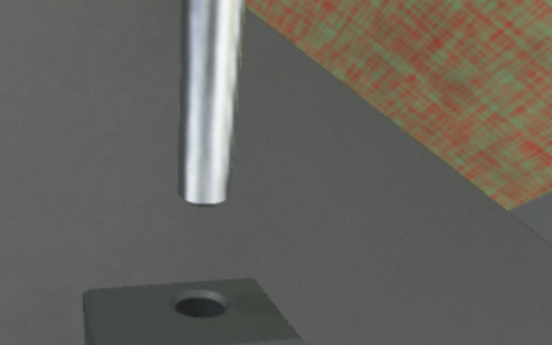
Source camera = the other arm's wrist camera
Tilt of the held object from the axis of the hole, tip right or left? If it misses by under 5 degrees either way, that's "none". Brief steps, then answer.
Tip at (203, 197)
20 mm back along its center line: (209, 76)
If it were straight, that would be at (209, 71)
The difference has a component of 0.1 px right
At about 6.42 px/mm, that's 0.1 / 6.42 = 0.0 mm
Its back end leans asin(0.0 / 20) = 0° that way
Answer: none
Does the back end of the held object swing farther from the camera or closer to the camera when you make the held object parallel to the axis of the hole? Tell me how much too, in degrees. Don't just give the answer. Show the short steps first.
If it were straight, the held object would be seen about 73° from end-on
It's seen about 64° from end-on
Its back end leans 73 - 64 = 9° closer to the camera, so its tip points farther from the camera
Answer: farther, 9 degrees
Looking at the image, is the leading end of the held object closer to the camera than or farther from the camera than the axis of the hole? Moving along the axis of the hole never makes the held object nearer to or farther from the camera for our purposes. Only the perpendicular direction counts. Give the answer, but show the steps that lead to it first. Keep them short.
Tip at (203, 197), hole at (200, 303)
Gap along the axis ≈ 21.1 mm
Pushed straight in, it lands at (198, 306)
Its miss has a component of 3.3 px closer to the camera
Scale that way ≈ 2.33 px/mm
Offset = 3.3 / 2.33 = 1.4 mm
Answer: closer
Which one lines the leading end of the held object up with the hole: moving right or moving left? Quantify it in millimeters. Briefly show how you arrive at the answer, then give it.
Tip at (203, 197), hole at (200, 303)
Gap along the axis ≈ 21.1 mm
Pushed straight in, it lands at (198, 306)
Its miss has a component of 1.8 px left
Scale that way ≈ 5.17 px/mm
Offset = 1.8 / 5.17 = 0.3 mm
Answer: right, 0.3 mm
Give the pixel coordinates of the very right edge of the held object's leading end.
(223, 198)
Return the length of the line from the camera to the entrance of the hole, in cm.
12.7 cm
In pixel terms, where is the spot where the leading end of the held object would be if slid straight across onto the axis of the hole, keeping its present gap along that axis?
(205, 195)
